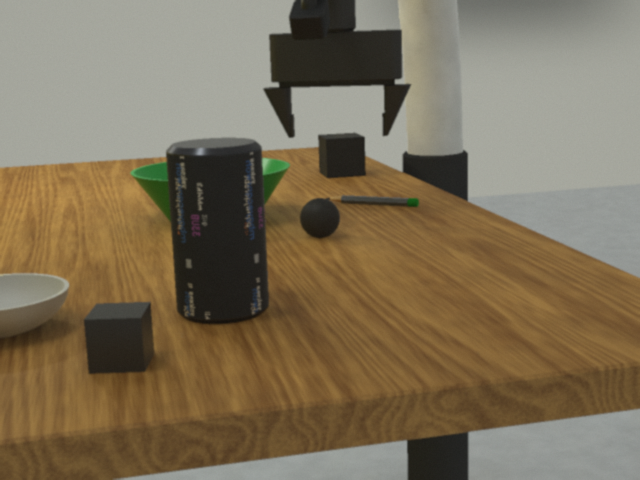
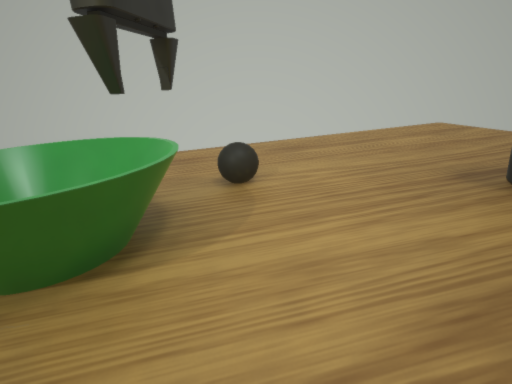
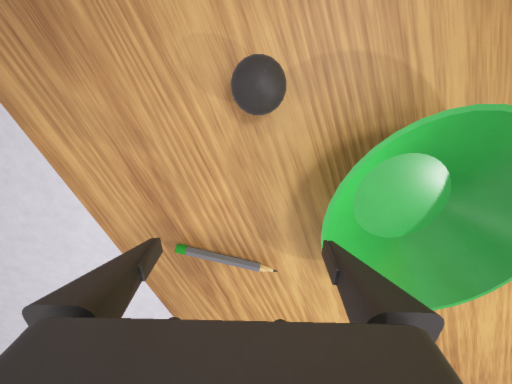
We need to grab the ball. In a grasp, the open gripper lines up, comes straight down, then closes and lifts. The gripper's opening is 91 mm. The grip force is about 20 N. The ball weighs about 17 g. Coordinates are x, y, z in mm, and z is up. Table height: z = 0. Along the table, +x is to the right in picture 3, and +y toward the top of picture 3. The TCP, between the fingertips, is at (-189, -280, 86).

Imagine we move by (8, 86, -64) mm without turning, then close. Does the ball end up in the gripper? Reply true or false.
true

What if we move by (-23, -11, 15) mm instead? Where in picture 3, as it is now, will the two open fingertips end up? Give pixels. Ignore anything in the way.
(112, 278) and (283, 281)

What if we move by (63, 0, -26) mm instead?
(270, 221) and (407, 222)

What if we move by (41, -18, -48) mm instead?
(241, 224) and (356, 226)

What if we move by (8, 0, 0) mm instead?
(176, 244) and (337, 247)

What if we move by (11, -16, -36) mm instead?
(199, 231) and (322, 233)

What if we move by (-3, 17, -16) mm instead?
(162, 204) and (314, 206)

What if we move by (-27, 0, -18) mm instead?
(132, 226) and (272, 228)
